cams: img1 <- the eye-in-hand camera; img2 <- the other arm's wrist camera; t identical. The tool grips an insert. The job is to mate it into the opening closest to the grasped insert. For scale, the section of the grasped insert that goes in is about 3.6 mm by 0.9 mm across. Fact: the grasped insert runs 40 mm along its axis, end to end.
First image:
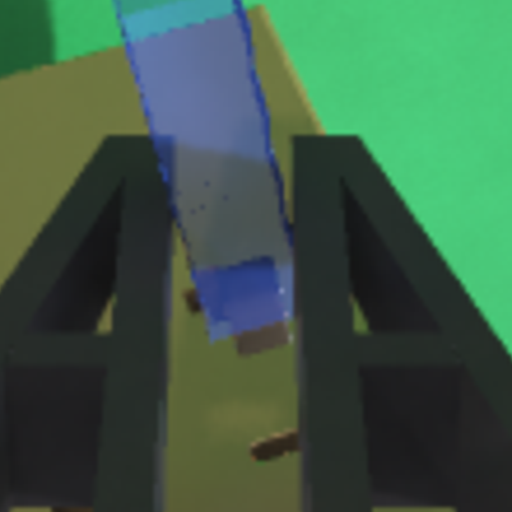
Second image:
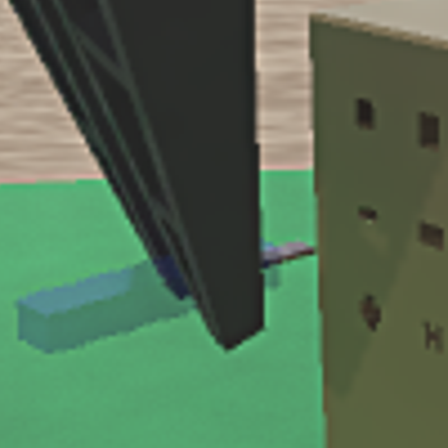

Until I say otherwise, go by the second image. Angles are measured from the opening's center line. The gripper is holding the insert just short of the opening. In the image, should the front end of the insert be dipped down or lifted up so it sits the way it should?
down
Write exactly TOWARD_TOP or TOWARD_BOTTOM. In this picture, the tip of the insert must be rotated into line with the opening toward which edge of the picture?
TOWARD_BOTTOM
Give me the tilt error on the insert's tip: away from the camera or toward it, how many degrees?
Away from the camera, 7°
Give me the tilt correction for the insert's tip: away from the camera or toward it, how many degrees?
Toward the camera, 7°
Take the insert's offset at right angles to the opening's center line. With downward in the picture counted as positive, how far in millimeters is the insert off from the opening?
+2.4 mm
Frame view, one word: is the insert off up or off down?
down
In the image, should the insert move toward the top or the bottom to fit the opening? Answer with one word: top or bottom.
top
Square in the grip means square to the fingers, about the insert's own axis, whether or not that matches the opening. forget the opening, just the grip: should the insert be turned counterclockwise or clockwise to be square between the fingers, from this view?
clockwise
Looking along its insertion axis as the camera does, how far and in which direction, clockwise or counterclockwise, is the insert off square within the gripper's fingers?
It's 14° counterclockwise off square in the fingers.
